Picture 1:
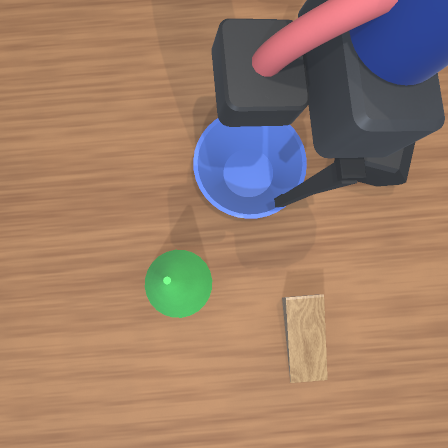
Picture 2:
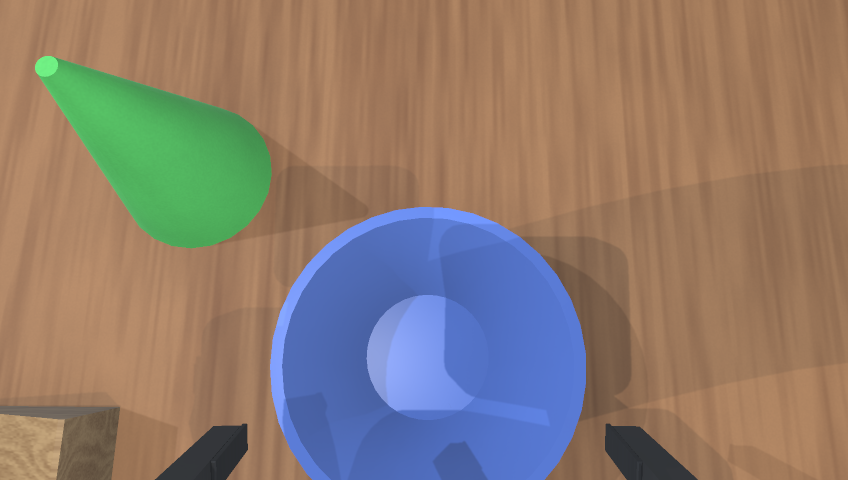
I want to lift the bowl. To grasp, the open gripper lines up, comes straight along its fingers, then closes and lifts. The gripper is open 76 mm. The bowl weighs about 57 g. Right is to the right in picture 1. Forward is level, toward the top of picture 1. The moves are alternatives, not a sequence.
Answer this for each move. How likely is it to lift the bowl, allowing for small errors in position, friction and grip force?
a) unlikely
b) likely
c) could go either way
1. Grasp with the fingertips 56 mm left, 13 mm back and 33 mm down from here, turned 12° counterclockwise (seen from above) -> a
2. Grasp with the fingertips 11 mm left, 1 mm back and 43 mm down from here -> a
